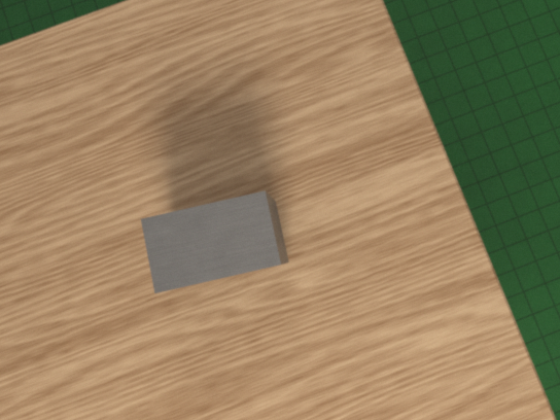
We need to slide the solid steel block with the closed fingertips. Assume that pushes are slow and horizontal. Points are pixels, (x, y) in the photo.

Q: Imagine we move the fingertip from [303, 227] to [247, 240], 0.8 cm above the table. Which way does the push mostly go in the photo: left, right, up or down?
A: left

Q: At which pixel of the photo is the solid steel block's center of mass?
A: [221, 242]

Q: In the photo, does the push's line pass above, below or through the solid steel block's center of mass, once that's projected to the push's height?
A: Through it

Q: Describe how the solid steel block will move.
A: It slides along with almost no turn.
